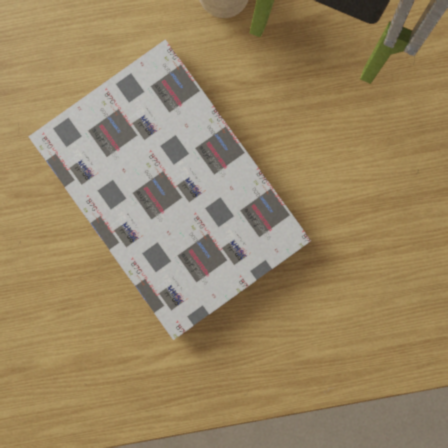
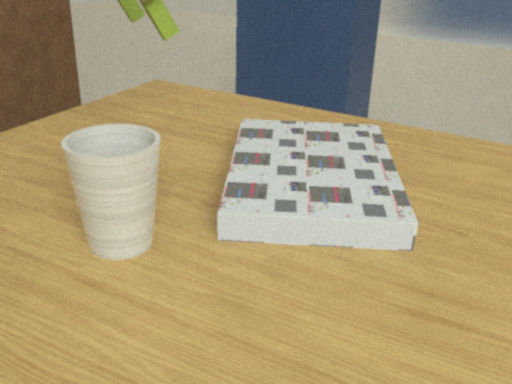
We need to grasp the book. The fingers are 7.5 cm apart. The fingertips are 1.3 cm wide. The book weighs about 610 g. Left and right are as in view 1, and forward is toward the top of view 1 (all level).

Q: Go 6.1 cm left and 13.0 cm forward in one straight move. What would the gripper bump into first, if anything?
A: Nothing
